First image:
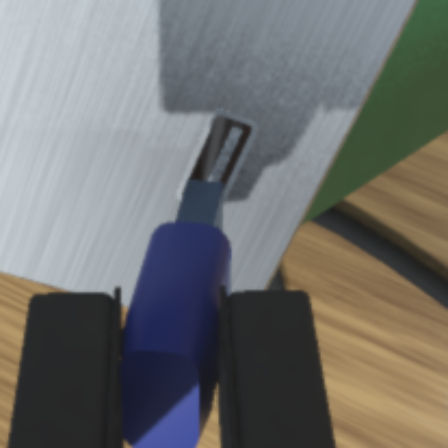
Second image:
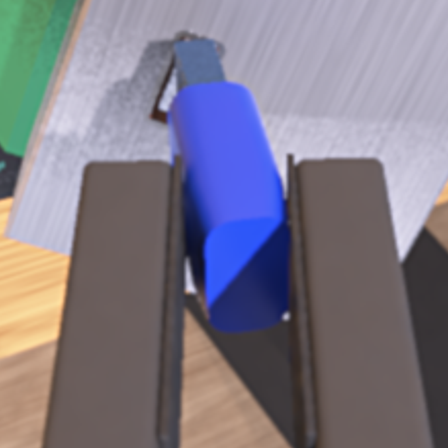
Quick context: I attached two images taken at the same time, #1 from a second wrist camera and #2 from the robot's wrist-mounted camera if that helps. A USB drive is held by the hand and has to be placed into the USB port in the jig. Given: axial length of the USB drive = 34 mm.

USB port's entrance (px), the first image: (216, 161)
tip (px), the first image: (204, 222)
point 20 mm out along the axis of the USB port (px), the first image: (227, 253)
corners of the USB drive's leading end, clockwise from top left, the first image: (186, 178), (224, 181), (222, 265), (186, 262)
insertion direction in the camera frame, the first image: [-0.08, -0.62, 0.78]
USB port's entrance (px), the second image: (183, 84)
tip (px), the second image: (195, 85)
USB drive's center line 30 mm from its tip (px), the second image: (241, 249)
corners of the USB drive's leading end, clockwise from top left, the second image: (173, 40), (214, 37), (216, 127), (177, 131)
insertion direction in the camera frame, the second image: [-0.03, -0.58, 0.81]
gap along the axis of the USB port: 7 mm
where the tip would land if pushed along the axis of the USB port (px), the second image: (197, 53)
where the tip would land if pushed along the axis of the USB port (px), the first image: (201, 190)
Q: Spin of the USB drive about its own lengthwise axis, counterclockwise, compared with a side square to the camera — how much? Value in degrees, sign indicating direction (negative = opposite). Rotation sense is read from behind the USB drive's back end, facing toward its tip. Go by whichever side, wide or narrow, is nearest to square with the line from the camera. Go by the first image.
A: 11.2
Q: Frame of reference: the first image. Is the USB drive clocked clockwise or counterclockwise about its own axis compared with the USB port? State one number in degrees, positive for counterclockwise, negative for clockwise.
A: 21.2
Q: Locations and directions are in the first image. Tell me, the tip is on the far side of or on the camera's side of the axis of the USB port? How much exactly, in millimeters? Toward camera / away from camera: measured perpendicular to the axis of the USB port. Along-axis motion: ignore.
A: far side, 4 mm
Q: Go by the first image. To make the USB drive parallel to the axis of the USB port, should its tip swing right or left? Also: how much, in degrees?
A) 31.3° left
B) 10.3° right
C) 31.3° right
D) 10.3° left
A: D
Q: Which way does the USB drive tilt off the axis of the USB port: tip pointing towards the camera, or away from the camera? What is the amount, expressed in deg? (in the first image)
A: away, 2.2°
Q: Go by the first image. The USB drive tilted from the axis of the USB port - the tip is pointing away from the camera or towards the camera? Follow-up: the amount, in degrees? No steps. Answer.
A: away, 2.2°
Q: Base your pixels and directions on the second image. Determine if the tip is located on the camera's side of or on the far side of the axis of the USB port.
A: camera's side
